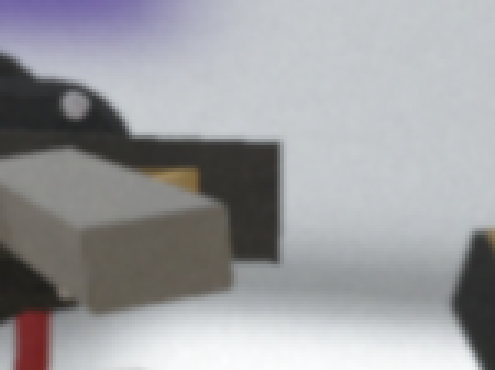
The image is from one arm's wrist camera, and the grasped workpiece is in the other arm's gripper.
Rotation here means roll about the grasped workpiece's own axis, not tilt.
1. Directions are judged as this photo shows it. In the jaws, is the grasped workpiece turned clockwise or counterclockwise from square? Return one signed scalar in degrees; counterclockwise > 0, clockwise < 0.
+11
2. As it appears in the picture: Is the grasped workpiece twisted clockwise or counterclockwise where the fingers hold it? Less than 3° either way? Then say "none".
counterclockwise
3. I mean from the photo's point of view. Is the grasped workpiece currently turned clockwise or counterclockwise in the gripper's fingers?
counterclockwise
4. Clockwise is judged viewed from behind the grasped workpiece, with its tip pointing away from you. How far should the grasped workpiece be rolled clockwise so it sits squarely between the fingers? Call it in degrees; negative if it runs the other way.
-11
